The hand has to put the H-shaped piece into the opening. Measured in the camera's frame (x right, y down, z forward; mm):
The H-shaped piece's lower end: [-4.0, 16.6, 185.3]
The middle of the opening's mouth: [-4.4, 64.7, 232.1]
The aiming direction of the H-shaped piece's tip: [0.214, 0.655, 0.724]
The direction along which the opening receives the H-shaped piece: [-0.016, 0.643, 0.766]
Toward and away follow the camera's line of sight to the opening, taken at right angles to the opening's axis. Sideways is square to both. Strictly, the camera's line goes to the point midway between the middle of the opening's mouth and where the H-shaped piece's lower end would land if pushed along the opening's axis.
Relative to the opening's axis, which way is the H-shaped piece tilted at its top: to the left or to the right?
Left

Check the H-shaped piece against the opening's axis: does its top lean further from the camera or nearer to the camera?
Further

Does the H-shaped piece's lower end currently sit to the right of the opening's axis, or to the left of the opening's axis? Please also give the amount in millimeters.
0.6 mm left

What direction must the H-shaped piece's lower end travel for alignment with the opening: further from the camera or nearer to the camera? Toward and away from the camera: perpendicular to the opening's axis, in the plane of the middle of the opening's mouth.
Nearer
